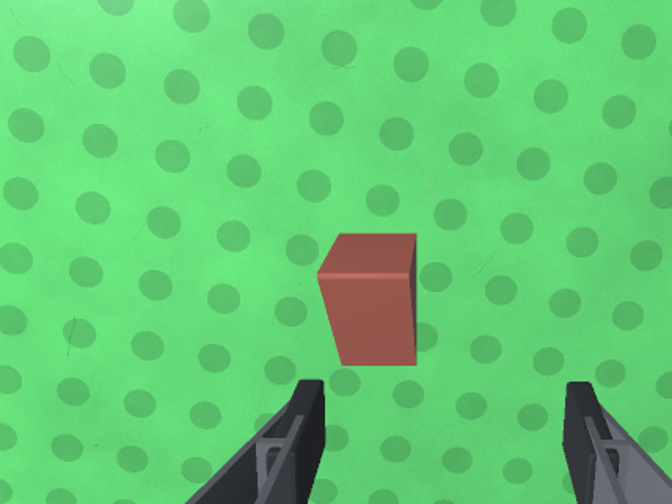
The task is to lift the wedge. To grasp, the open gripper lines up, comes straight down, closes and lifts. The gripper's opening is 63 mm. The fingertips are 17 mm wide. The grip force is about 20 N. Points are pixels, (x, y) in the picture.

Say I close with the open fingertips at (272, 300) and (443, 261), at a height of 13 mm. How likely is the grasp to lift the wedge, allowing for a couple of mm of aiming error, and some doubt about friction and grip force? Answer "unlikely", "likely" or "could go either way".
likely
